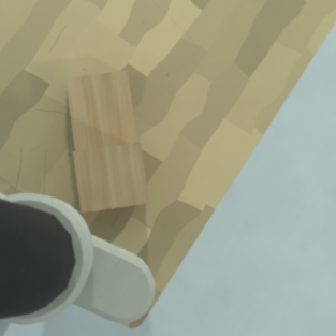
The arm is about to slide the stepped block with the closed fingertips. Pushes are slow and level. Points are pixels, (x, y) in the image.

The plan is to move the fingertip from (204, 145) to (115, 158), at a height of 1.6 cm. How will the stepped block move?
It slides along with almost no turn.
